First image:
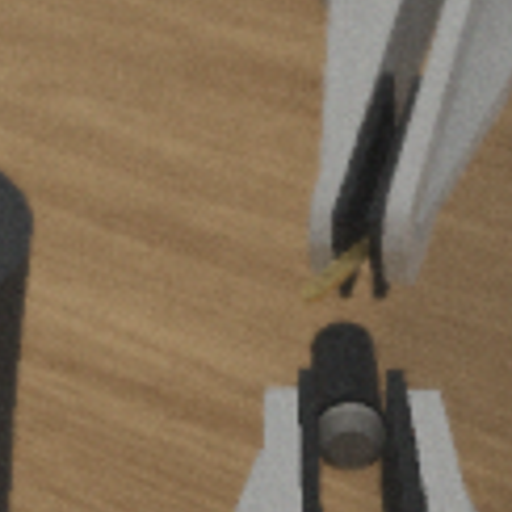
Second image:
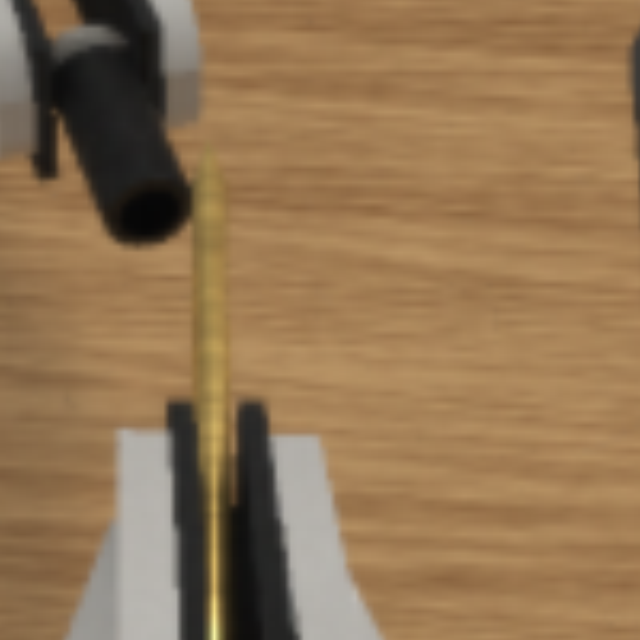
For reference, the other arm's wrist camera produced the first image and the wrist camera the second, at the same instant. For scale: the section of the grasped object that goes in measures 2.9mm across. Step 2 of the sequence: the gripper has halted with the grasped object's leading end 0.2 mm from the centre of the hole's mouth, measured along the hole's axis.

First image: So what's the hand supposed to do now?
Swing the grasped object's tail end 14° left and 15° closer to the camera, pivoting on its tip. Shift the grasped object 4.6 mm right and 6.9 mm farther from the camera. Then slide it straight in.
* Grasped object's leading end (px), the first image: (303, 300)
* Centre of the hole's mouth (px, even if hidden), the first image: (342, 348)
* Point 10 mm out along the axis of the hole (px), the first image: (339, 312)
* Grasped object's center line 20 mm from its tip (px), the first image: (339, 270)
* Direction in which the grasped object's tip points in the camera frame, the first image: [-0.24, 0.30, -0.92]
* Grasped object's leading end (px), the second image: (208, 143)
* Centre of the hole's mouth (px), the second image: (149, 213)
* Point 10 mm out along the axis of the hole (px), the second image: (182, 288)
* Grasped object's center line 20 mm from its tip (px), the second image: (211, 343)
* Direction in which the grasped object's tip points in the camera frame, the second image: [0.00, -0.88, 0.48]
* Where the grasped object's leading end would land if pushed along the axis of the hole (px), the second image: (208, 142)
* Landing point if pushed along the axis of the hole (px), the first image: (303, 301)

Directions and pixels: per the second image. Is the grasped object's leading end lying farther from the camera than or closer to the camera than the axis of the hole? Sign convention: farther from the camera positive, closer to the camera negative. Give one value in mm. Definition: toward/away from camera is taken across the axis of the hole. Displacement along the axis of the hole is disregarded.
-4.5
